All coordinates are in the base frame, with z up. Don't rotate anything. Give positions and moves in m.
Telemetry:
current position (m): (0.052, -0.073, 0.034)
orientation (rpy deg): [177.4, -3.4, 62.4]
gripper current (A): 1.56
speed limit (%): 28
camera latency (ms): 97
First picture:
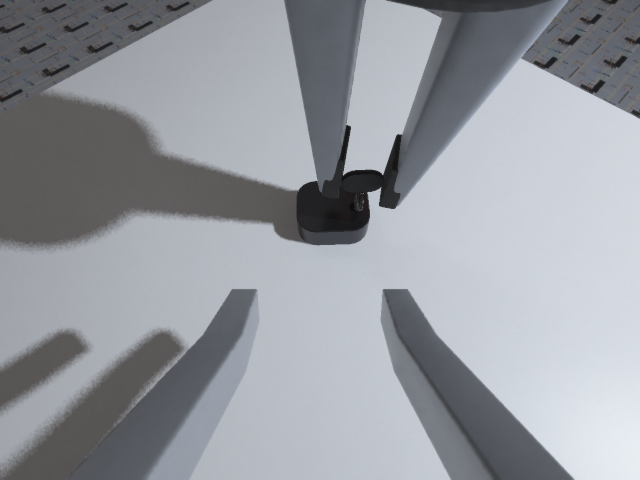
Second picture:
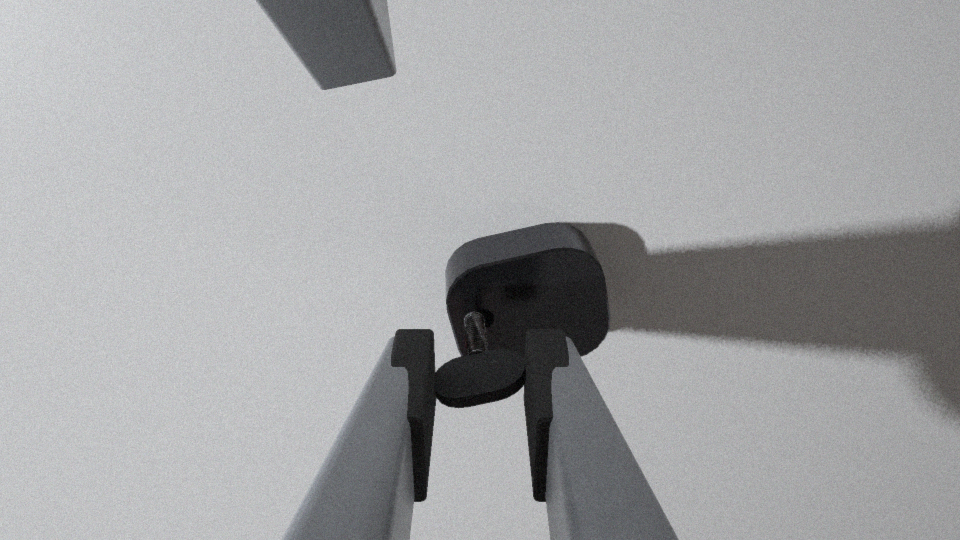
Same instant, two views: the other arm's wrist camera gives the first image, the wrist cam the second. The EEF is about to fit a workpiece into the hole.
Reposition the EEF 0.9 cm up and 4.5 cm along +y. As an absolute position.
(0.052, -0.028, 0.043)

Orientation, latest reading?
[177.4, -3.4, 62.4]
